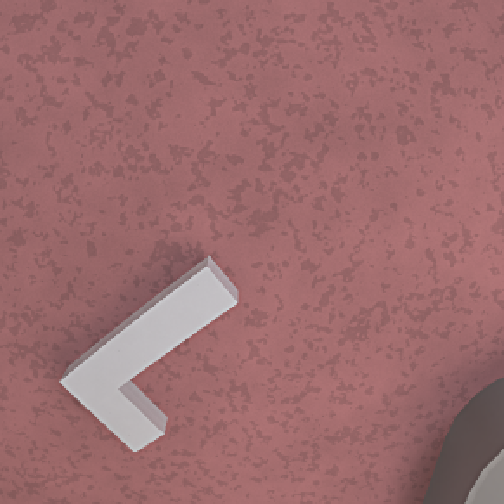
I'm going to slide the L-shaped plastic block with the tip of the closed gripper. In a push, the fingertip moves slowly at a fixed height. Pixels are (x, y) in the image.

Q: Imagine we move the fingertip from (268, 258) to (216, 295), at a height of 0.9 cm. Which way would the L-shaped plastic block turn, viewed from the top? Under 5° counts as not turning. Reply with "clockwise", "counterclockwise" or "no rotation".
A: no rotation
